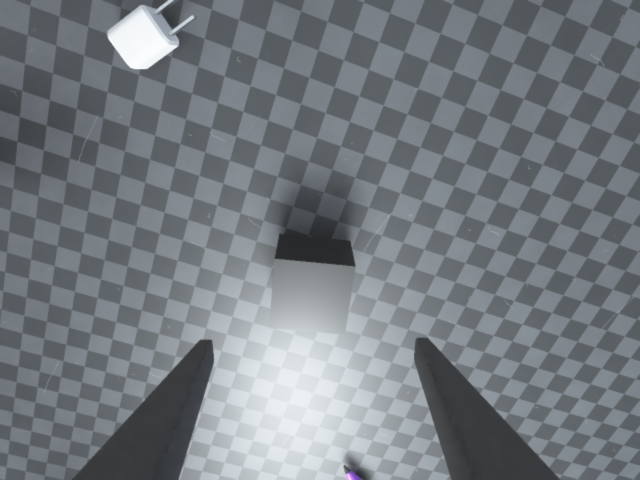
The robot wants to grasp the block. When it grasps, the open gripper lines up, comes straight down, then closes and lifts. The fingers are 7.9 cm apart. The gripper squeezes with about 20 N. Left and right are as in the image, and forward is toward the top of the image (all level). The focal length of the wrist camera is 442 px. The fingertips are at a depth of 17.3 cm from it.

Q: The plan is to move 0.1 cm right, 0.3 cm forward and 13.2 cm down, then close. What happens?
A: The fingers miss it, and close on air.
